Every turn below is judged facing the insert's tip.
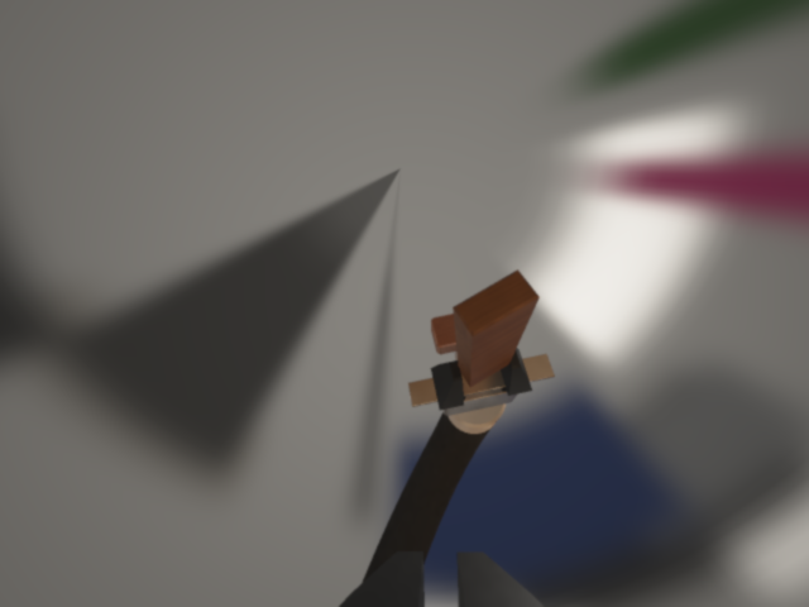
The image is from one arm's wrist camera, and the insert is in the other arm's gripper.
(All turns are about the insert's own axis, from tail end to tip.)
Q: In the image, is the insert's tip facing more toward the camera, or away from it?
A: Toward
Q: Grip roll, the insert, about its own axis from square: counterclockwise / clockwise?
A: Counterclockwise
